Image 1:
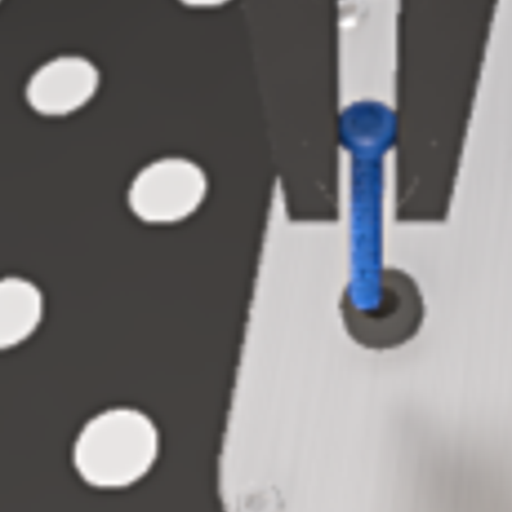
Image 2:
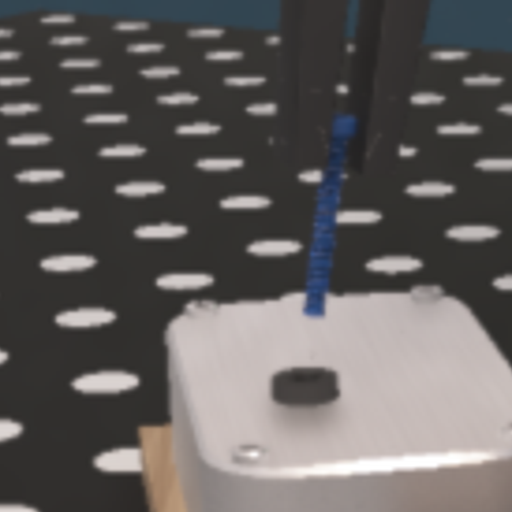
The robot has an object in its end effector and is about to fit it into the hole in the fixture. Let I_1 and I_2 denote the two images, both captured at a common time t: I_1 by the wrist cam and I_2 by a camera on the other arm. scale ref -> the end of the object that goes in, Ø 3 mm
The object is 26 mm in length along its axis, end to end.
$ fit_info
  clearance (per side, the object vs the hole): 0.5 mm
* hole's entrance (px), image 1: (380, 301)
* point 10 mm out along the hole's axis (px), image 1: (364, 249)
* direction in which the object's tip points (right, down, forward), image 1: [0.00, 0.48, 0.88]
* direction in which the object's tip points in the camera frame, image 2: [-0.14, 0.97, 0.18]
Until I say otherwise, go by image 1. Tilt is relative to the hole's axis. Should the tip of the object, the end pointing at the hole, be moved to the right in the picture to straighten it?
Yes
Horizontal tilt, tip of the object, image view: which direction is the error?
Left
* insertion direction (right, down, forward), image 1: [0.17, 0.45, 0.88]
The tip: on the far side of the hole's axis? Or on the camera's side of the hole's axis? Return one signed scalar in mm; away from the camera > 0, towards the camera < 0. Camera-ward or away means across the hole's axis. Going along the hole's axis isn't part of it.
-5.3
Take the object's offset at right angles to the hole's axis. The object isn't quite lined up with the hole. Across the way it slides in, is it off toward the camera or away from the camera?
toward
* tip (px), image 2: (313, 315)
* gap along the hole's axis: 9.8 mm
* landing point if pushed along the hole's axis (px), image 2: (316, 388)
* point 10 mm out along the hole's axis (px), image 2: (301, 302)
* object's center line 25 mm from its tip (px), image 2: (338, 121)
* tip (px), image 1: (365, 296)
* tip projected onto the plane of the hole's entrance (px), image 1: (381, 345)
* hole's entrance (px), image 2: (304, 376)
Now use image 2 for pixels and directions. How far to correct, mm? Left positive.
1.4 mm
